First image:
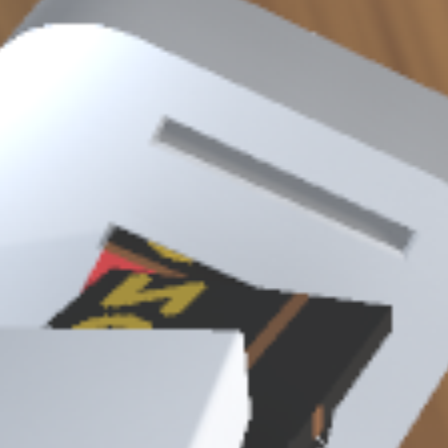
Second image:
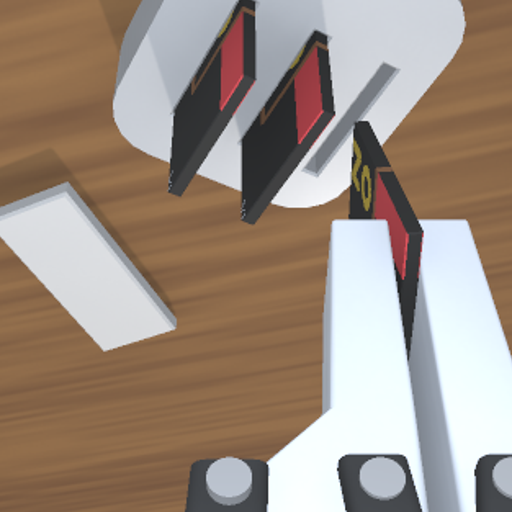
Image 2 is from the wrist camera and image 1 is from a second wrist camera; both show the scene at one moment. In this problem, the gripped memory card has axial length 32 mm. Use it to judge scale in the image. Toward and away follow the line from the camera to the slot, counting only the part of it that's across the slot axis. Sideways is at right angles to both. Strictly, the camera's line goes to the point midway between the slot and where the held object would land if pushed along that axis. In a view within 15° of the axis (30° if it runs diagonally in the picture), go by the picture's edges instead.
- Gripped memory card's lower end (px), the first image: (250, 296)
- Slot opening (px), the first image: (286, 188)
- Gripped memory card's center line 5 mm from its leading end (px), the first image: (222, 326)
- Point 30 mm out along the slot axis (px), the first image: (213, 396)
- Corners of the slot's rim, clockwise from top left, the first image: (166, 120), (414, 234), (402, 254), (155, 142)
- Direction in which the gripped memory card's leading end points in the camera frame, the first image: [0.22, -0.29, 0.93]
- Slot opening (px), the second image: (348, 122)
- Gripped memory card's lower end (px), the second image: (356, 193)
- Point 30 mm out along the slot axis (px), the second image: (363, 251)
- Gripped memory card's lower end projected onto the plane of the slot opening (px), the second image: (348, 123)
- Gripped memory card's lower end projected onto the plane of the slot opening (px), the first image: (288, 189)
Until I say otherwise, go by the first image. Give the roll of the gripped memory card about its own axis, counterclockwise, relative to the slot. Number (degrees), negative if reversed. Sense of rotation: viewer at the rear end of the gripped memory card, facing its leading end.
28
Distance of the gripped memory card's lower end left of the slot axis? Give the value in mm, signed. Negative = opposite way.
-0.1
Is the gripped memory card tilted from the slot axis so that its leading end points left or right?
Right
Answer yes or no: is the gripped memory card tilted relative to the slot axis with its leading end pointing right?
Yes
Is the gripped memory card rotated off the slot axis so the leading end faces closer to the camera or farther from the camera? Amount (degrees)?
Farther, 1°
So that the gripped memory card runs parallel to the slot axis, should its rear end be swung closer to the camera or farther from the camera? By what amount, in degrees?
Farther, 1°
